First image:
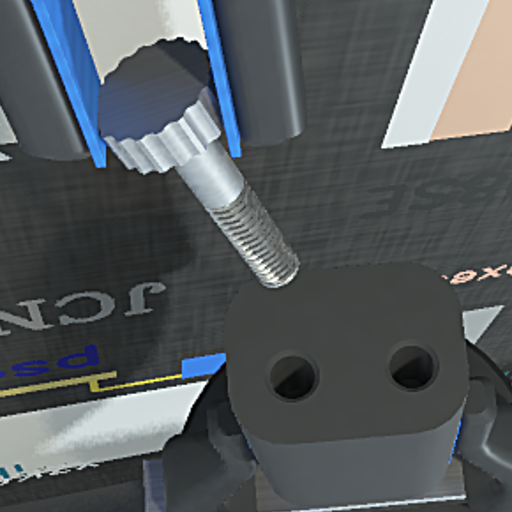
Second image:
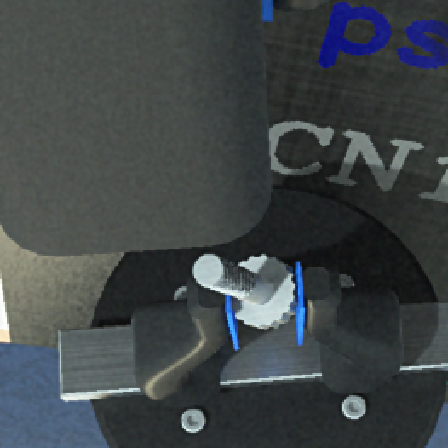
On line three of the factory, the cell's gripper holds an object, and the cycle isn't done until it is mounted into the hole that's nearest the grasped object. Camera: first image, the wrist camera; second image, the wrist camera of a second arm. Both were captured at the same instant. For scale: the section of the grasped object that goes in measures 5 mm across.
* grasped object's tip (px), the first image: (279, 269)
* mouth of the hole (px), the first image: (291, 375)
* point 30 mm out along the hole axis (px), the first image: (267, 287)
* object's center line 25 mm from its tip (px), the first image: (155, 96)
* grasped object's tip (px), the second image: (208, 269)
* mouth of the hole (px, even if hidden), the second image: (198, 178)
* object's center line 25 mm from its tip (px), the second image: (266, 293)
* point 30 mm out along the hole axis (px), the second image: (218, 292)
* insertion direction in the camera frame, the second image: [0.03, -0.43, -0.90]
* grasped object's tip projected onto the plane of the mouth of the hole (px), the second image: (188, 159)
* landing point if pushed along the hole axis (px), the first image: (299, 355)
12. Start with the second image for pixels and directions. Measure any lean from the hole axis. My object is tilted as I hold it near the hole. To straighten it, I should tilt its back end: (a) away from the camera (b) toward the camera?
b
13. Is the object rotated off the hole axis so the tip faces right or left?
left
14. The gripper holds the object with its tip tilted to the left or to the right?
The tip is tilted to the left.
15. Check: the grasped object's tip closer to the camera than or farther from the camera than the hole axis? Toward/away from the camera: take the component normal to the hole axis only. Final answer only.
farther
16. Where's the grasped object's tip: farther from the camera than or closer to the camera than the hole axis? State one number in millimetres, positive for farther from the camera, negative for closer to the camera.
2.9
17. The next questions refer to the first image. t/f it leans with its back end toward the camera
false
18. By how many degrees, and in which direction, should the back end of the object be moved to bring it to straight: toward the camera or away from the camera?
20°, toward the camera
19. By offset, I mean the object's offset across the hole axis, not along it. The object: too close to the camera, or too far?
Too far
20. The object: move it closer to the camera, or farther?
Closer
